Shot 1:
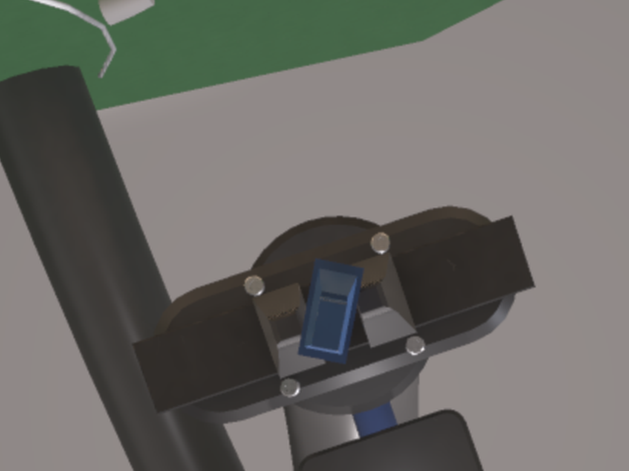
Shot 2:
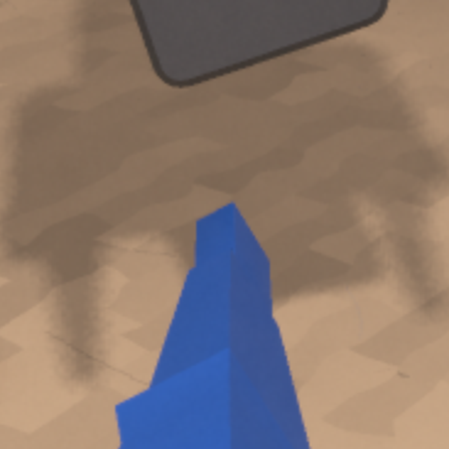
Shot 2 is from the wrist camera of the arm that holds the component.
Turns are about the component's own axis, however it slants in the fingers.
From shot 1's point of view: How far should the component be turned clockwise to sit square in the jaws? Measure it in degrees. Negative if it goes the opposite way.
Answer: -30

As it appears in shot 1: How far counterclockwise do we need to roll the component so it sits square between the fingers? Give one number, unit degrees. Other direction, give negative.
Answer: +30

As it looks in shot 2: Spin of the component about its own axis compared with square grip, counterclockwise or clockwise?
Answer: Counterclockwise

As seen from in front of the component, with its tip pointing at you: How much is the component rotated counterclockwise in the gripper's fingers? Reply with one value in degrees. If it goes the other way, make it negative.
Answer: -30
